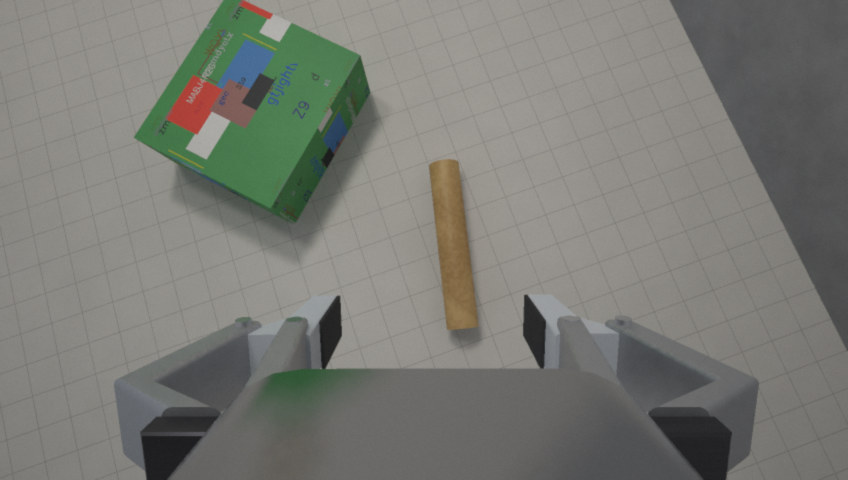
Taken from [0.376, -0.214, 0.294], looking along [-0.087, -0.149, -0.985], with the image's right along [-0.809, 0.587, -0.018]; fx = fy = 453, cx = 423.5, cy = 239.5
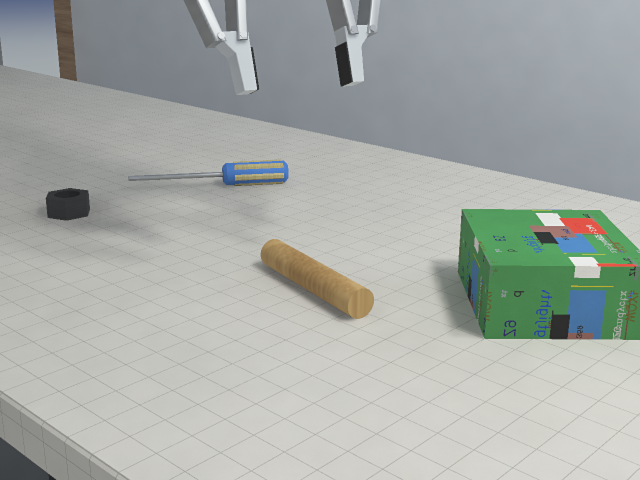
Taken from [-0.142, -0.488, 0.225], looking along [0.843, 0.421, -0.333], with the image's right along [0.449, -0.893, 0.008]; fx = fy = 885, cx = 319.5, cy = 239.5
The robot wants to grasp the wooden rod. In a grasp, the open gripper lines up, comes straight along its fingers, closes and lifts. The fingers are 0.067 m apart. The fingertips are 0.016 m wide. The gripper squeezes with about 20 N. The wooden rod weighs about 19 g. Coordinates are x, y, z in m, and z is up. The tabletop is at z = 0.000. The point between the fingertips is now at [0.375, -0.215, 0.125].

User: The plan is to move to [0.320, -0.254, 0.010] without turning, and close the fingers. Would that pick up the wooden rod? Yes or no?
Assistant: Yes

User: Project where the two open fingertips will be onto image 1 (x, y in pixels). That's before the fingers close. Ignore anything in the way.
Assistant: [413, 216] and [518, 215]

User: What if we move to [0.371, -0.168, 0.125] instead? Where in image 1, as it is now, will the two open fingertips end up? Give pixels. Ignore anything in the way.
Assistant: [424, 417] and [614, 417]

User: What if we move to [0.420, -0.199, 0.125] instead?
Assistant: [264, 429] and [453, 429]
